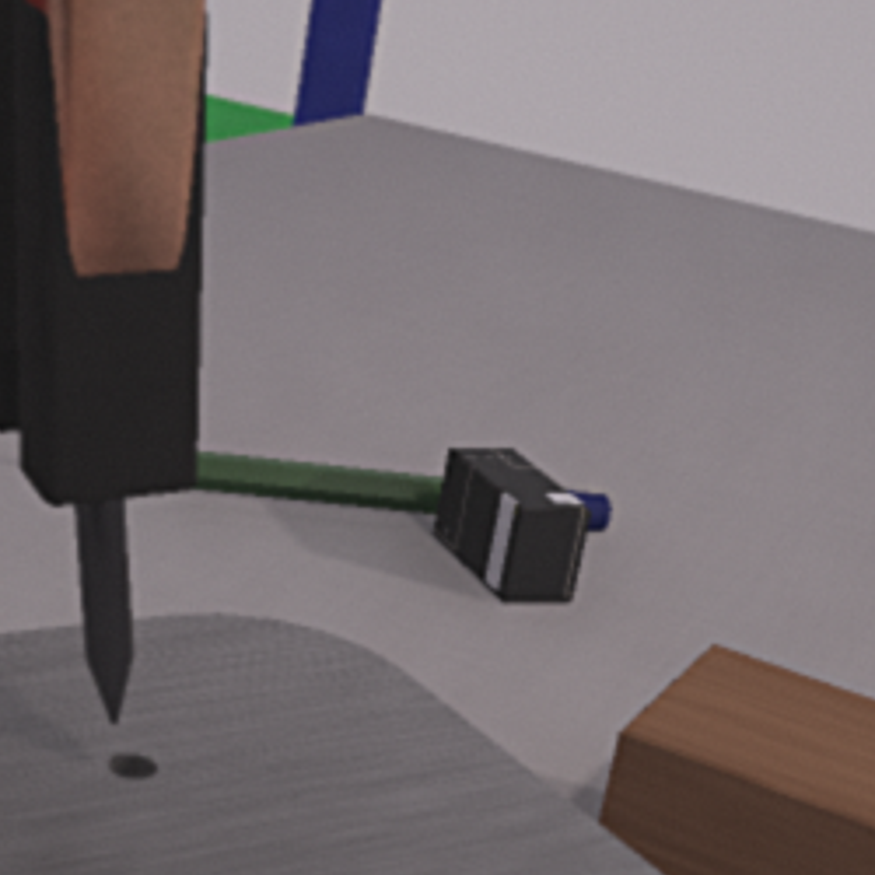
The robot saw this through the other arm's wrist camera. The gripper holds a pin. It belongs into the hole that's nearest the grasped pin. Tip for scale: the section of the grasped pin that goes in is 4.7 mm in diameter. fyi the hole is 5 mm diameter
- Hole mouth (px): (132, 766)
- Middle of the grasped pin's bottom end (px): (114, 723)
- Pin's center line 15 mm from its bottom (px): (104, 576)
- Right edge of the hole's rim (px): (157, 769)
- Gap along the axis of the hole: 6 mm
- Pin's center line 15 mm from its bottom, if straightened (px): (133, 579)

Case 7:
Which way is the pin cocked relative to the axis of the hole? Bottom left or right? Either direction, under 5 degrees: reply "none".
Right

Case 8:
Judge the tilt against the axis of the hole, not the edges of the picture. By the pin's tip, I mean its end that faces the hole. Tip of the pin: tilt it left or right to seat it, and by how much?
Left by 10°

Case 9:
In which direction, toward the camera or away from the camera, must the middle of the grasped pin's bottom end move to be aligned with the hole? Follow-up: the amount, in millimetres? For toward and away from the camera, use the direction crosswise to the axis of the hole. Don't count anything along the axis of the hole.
3 mm away
